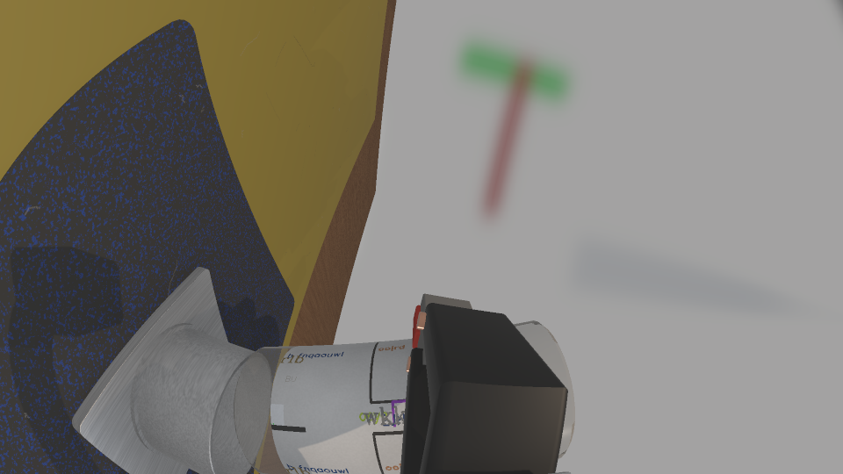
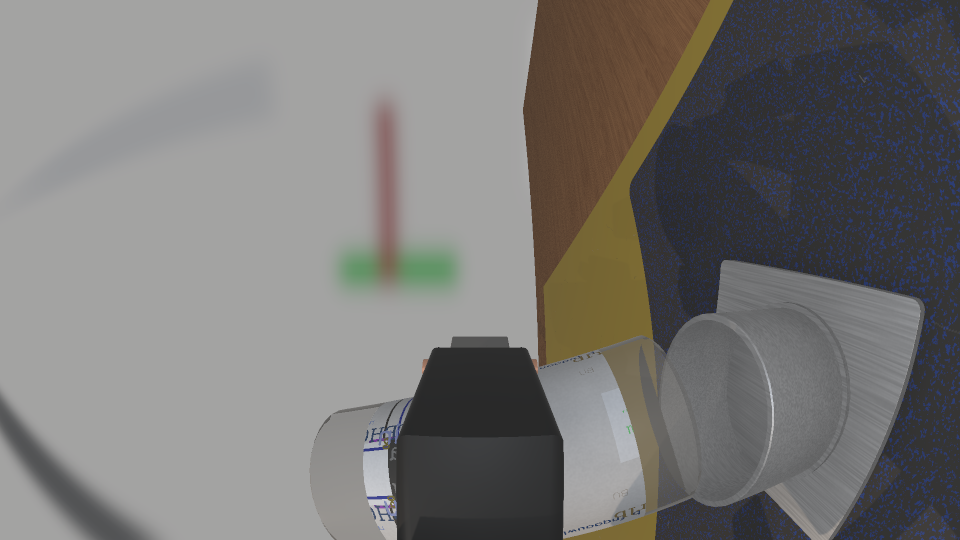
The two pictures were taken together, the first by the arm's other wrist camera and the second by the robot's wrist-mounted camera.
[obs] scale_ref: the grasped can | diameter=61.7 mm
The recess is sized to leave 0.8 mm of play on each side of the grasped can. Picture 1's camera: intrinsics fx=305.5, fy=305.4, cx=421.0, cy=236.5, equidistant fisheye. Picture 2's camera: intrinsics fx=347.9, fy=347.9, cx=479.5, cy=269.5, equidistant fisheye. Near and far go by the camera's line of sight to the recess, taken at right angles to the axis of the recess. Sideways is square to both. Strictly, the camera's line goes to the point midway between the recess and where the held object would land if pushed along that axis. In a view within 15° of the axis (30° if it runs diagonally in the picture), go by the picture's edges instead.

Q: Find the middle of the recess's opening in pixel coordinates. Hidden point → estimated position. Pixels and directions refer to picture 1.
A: [246, 420]
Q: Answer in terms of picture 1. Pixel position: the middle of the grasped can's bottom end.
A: [270, 412]
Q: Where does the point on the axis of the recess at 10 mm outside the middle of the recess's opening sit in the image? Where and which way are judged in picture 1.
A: [265, 427]
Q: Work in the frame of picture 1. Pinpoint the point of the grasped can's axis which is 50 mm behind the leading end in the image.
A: [378, 414]
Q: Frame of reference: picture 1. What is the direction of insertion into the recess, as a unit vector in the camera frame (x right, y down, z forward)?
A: [-0.98, -0.19, -0.06]
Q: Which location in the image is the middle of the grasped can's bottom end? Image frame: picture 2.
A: [666, 416]
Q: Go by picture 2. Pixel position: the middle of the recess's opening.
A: [703, 412]
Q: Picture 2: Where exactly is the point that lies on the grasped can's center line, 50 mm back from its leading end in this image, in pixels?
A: [529, 458]
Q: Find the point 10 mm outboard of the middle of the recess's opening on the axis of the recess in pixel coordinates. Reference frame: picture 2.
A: [680, 416]
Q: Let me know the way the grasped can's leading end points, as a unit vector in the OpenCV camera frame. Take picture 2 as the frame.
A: [0.95, -0.29, -0.13]
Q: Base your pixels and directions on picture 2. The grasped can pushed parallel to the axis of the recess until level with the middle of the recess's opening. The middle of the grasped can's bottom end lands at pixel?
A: [691, 412]
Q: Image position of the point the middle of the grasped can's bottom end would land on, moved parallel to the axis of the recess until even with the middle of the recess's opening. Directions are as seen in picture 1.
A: [249, 404]
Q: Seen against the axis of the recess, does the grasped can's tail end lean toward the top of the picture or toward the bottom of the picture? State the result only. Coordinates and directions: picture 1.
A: Up
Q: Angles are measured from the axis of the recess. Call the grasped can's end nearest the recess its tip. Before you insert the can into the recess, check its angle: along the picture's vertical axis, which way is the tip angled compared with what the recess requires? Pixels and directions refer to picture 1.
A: Down
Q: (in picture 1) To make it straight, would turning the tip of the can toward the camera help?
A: Yes
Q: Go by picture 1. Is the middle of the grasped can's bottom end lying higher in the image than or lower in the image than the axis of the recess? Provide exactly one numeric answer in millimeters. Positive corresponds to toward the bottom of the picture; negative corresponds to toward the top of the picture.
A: -8
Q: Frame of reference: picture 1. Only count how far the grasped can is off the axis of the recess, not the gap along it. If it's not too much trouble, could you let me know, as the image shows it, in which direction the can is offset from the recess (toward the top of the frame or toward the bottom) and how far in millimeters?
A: Toward the top of the frame, 8 mm
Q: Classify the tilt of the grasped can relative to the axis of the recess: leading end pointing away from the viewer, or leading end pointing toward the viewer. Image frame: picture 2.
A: Toward
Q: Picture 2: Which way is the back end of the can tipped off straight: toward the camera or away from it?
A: The back end is tipped away from the camera.
